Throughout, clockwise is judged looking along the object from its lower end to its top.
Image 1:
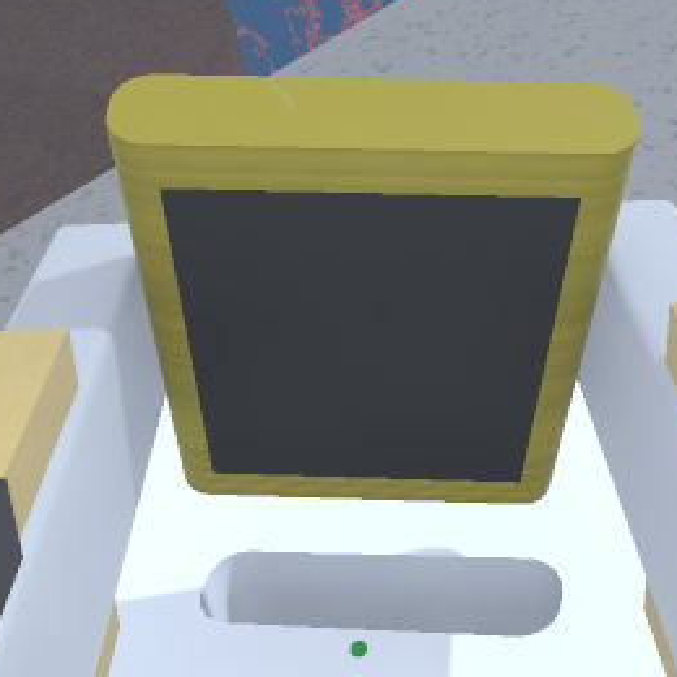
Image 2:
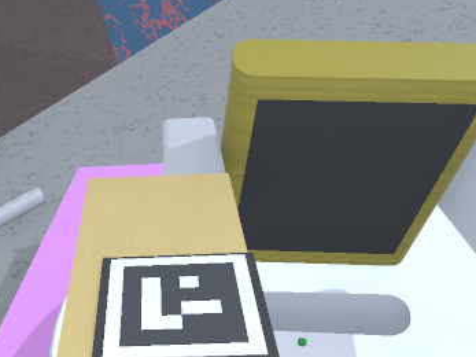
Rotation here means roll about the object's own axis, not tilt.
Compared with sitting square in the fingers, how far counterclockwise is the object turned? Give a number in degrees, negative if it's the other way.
+3
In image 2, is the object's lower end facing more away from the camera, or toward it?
Away
